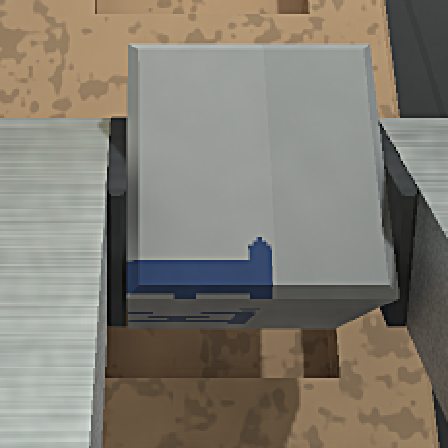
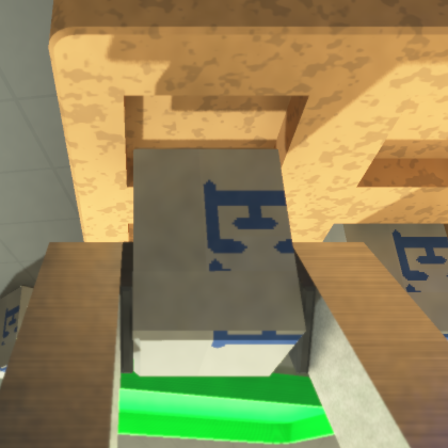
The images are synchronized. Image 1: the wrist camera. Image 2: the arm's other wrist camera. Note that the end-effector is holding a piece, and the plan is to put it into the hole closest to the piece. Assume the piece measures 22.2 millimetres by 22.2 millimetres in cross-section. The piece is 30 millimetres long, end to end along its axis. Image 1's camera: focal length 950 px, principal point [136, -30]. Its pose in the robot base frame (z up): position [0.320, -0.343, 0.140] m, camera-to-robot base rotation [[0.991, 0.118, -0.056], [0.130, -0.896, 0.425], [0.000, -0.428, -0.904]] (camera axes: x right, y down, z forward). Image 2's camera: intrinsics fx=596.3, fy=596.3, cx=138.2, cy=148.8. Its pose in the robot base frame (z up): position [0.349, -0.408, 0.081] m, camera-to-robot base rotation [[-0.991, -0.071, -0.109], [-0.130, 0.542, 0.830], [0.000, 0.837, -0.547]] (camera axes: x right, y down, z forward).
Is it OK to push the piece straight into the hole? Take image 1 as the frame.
Yes. It's lined up and straight, so guide it straight in.

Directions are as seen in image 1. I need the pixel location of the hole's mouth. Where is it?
[209, 247]

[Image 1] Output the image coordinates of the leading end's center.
[227, 225]

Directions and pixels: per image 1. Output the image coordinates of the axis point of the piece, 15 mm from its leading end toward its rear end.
[240, 197]

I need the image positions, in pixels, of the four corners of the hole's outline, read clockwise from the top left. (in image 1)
[92, 130], [319, 130], [340, 378], [87, 378]

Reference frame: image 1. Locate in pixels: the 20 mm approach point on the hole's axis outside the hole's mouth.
[223, 214]

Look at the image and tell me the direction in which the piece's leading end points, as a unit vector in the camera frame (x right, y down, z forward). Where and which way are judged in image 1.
[0.00, 0.43, 0.90]

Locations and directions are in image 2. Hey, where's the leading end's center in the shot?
[199, 180]

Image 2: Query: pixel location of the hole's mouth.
[207, 146]

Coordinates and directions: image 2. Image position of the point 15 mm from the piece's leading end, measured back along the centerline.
[204, 263]

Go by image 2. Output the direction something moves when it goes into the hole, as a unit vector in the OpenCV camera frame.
[0.00, -0.84, 0.55]

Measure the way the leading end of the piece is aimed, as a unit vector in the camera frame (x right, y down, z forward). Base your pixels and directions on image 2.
[0.00, -0.84, 0.55]

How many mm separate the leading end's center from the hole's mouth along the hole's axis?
5.9 mm

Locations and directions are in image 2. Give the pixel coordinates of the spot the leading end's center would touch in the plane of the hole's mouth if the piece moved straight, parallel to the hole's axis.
[197, 151]

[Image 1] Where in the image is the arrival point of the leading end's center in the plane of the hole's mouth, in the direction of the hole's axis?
[222, 234]
